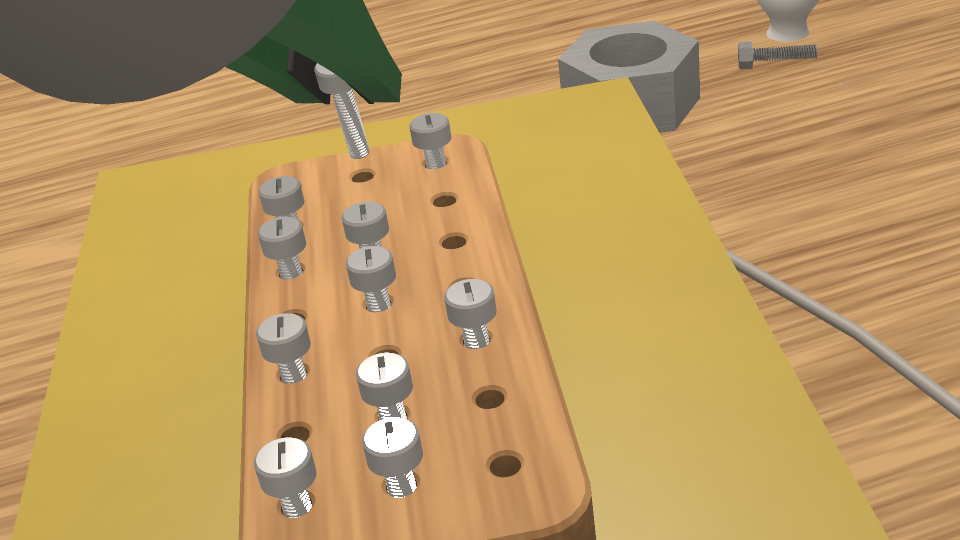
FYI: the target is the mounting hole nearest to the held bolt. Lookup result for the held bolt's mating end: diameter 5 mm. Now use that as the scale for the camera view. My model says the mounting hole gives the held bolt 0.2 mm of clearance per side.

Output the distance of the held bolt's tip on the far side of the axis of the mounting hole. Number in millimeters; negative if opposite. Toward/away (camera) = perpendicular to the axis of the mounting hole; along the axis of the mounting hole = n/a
-1.1
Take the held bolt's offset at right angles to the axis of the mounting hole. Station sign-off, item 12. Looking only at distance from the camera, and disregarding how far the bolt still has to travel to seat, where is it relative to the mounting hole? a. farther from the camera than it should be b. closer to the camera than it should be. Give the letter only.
b
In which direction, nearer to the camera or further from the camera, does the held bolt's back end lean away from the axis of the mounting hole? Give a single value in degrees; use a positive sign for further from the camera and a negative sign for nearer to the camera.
-7
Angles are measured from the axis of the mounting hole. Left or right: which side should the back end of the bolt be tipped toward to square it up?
Right
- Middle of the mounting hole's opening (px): [362, 175]
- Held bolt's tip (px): [359, 153]
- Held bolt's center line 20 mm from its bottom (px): [340, 83]
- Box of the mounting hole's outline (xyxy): [351, 169, 373, 181]
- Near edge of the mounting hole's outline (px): [363, 180]
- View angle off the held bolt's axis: 55°
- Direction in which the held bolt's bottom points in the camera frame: [0.16, 0.73, 0.67]
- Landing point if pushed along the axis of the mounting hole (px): [364, 177]
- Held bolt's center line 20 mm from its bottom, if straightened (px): [343, 76]
